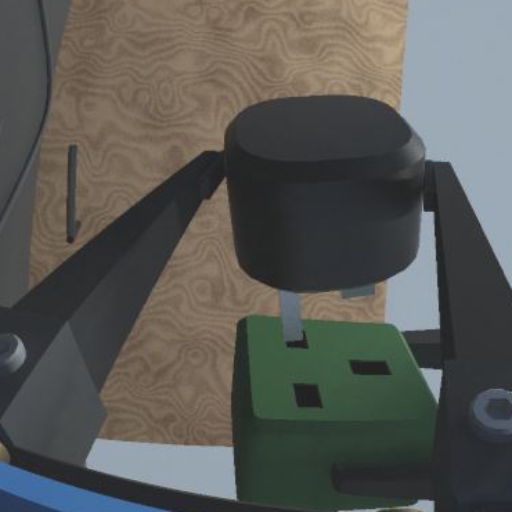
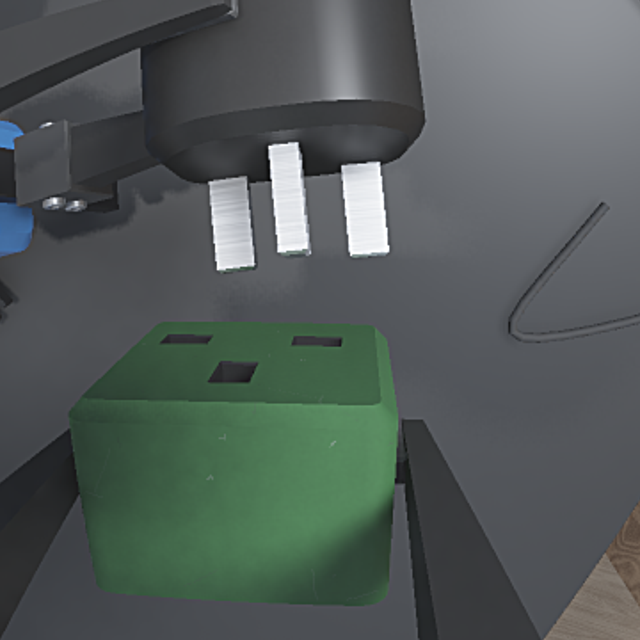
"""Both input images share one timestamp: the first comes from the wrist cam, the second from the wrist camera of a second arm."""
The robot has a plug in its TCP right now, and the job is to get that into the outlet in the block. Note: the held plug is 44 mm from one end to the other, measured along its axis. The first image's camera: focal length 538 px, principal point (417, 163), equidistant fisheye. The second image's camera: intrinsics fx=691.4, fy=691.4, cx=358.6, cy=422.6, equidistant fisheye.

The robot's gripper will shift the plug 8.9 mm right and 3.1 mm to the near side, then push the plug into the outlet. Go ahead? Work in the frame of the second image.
No. That move goes the wrong way. Tilt the plug's back end 6° right and 13° to the near side, pivoting on its tip. Shift the plug 8.9 mm left and 3.1 mm to the near side. Then guide it straight in.
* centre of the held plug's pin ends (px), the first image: (326, 297)
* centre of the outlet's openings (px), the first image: (339, 366)
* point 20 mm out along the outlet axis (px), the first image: (354, 296)
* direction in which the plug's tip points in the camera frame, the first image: [-0.06, 0.91, 0.41]
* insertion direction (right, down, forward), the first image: [-0.23, 0.95, 0.23]
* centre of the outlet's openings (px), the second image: (242, 356)
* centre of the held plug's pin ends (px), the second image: (299, 259)
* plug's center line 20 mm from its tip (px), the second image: (287, 133)
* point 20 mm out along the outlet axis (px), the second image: (240, 226)
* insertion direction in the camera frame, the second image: [-0.03, 0.92, 0.38]
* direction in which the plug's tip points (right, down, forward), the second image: [0.10, 0.98, 0.17]
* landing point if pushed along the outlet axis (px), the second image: (298, 349)
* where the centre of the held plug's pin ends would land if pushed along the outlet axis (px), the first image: (317, 345)
